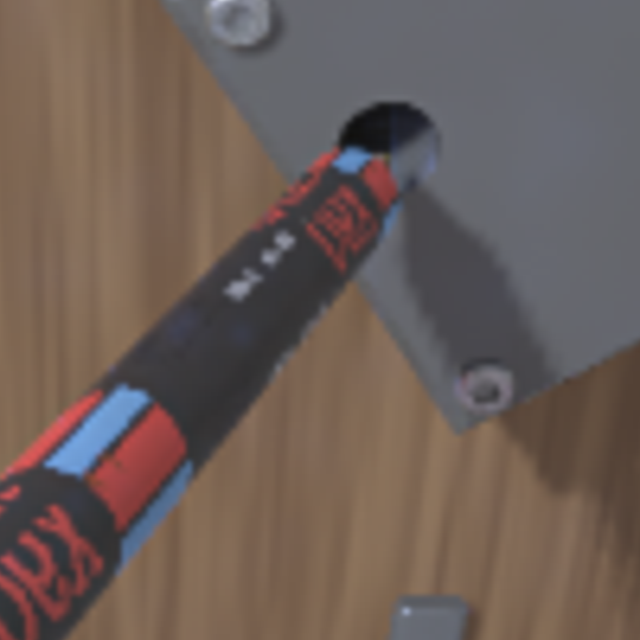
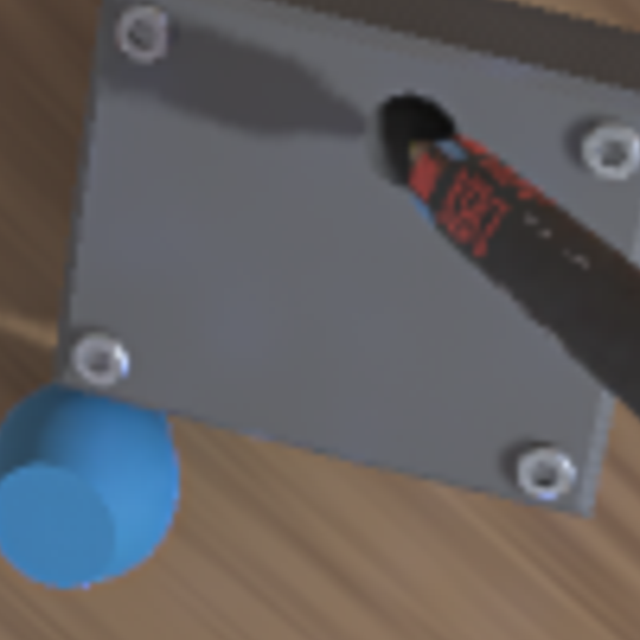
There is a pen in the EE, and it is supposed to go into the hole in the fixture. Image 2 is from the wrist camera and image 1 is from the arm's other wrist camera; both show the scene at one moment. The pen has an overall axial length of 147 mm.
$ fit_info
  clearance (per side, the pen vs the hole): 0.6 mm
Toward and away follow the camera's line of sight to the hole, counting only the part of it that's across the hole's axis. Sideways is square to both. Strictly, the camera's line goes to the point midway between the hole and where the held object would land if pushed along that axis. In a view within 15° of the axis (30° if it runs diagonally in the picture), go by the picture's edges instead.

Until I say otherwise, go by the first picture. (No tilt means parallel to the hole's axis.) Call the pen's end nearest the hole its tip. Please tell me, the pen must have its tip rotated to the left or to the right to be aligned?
To the left.
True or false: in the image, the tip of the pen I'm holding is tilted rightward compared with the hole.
True
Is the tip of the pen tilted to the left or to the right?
The tip is tilted to the right.
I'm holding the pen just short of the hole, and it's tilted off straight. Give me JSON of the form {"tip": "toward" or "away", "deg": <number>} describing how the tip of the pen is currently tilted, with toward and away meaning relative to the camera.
{"tip": "away", "deg": 21}
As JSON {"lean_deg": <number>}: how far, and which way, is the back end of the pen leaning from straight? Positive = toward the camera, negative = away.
{"lean_deg": 21}
